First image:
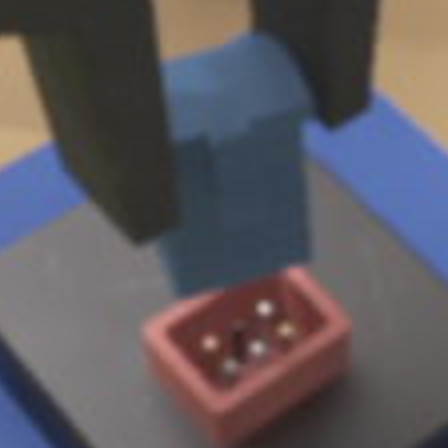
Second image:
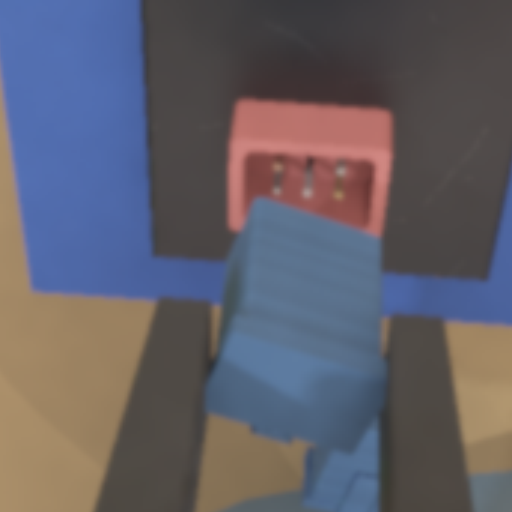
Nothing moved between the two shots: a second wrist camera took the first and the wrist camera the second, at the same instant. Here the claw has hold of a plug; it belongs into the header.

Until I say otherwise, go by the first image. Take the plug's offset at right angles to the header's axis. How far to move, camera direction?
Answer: 1.2 mm toward the camera.
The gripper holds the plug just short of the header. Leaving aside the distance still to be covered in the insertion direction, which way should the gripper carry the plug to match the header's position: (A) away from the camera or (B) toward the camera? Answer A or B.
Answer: B
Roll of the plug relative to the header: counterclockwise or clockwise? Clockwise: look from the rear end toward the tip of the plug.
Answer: clockwise
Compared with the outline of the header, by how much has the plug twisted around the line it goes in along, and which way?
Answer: Clockwise, 18°.
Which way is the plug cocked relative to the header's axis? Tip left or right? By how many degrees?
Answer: right, 2°
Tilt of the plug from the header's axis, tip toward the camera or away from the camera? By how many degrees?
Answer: toward, 4°
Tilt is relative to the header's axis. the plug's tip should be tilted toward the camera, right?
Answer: no
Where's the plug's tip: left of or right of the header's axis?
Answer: left
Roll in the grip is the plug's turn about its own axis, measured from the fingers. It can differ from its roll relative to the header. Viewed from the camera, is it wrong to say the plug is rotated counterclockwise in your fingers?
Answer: Yes
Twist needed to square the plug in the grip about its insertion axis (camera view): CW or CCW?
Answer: CCW
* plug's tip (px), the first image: (231,249)
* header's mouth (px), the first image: (247,326)
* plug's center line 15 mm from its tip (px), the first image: (214,119)
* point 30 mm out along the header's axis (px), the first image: (231,92)
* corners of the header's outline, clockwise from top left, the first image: (159,330), (272,259), (334,322), (219,398)
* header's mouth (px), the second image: (307,191)
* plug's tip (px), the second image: (303,249)
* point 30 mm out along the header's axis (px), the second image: (289,442)
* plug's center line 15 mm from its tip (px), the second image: (296,366)
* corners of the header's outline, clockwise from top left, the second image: (243,150), (377,159), (368,231), (241,221)
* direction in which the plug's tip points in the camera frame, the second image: [0.03, -0.65, 0.76]
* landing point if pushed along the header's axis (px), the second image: (308,179)
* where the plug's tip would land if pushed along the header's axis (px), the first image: (236,316)
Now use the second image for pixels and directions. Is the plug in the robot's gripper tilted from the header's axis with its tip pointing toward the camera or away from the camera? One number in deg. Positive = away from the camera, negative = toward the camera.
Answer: 5
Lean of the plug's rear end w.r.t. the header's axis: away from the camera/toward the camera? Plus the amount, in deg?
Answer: toward, 5°
